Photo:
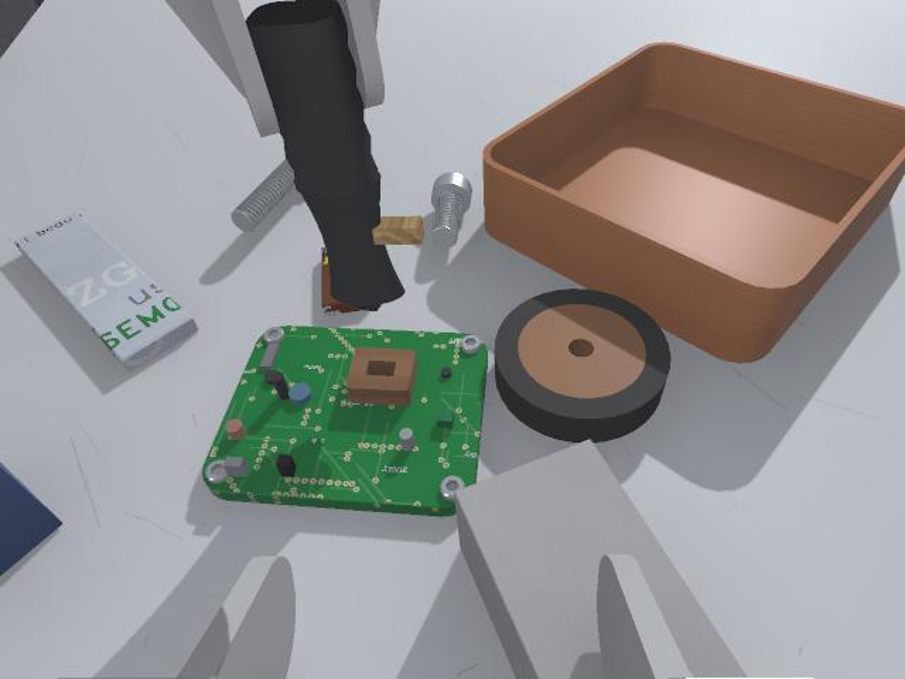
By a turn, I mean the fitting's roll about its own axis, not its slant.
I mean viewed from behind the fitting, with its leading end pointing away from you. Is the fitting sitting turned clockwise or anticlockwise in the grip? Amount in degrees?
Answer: Clockwise, 28°

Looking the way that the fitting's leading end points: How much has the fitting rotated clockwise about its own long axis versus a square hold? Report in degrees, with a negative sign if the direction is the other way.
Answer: 28

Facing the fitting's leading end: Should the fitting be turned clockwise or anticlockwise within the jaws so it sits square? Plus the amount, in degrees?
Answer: Clockwise, 28°

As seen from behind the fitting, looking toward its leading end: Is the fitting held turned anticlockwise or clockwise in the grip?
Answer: Clockwise
